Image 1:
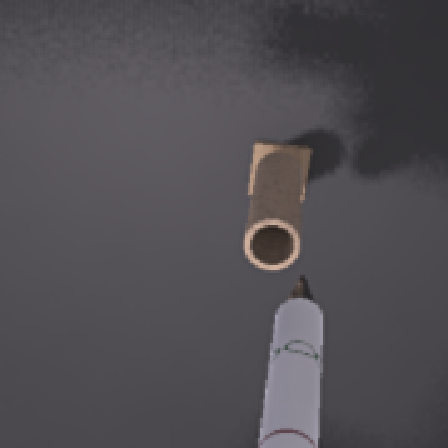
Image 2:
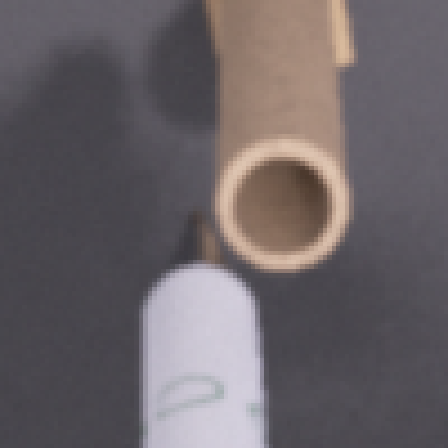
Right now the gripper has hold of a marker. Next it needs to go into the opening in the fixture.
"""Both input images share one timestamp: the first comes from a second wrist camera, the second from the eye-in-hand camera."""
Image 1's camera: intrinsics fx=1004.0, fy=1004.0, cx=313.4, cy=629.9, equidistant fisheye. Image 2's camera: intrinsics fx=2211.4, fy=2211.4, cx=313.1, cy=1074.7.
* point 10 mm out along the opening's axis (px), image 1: [270, 259]
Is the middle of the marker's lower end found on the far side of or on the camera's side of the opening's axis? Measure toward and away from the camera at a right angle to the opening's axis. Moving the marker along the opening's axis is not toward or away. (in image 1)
far side
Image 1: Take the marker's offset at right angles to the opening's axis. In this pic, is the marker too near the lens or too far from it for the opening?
Too far
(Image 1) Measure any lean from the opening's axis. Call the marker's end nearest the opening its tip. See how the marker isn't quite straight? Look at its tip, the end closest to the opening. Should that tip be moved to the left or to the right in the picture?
Left
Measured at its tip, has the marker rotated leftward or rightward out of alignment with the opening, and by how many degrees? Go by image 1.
Rightward, 2°
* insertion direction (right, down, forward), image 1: [0.00, -0.69, 0.72]
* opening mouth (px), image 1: [272, 245]
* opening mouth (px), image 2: [282, 206]
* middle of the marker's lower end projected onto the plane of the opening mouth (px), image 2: [197, 181]
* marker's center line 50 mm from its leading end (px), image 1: [295, 367]
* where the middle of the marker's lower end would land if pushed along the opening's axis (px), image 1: [303, 265]
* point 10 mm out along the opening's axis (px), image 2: [284, 245]
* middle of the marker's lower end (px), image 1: [303, 277]
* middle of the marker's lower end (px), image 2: [196, 212]
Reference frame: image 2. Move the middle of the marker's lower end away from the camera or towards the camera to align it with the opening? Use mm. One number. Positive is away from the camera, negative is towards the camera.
+2.7
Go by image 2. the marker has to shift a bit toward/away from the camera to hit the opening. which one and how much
away, 2.7 mm
